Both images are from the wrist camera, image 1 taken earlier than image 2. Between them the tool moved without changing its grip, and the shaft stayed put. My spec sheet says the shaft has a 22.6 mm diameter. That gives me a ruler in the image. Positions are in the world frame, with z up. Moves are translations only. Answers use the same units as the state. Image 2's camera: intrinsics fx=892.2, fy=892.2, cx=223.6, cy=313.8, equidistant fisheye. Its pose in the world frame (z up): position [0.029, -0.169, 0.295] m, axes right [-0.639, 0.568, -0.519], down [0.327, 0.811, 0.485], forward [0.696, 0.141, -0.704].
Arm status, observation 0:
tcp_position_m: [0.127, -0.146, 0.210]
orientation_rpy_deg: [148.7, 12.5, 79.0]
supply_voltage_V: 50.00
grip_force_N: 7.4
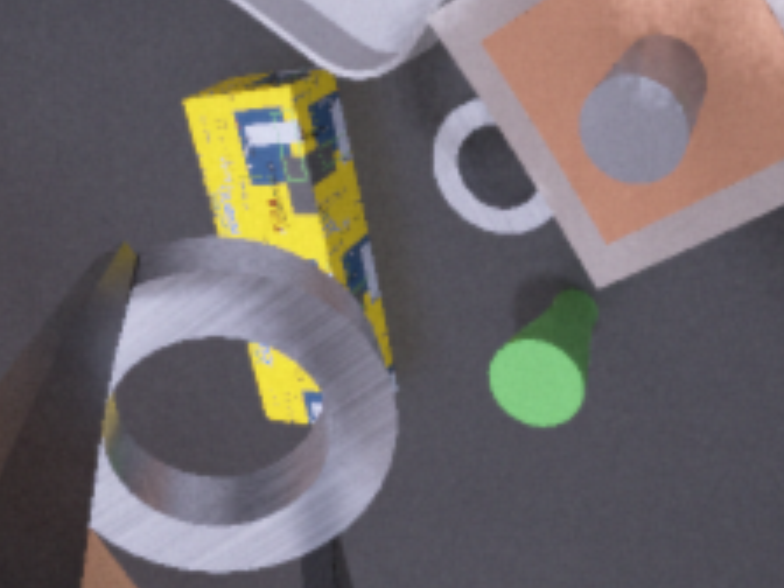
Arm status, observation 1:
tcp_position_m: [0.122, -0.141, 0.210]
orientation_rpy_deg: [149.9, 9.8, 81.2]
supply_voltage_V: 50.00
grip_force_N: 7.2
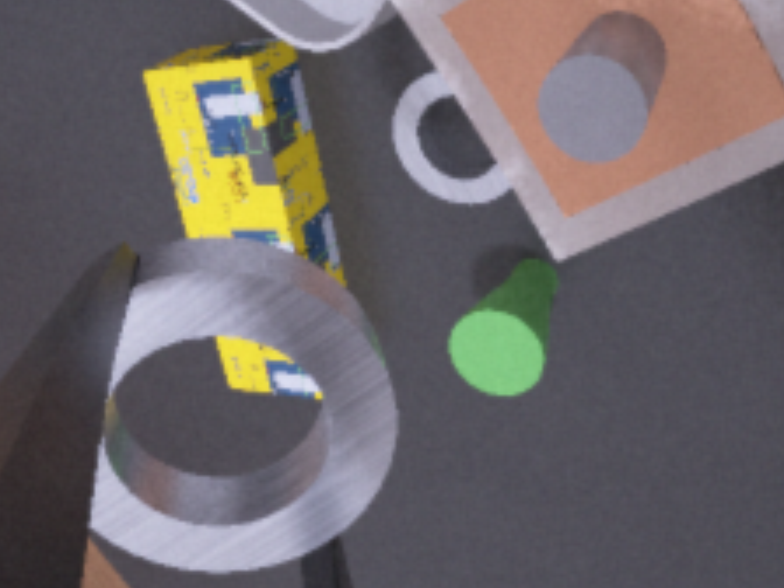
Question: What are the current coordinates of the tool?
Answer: [0.122, -0.141, 0.210]
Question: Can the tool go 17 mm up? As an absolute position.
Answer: [0.122, -0.141, 0.227]
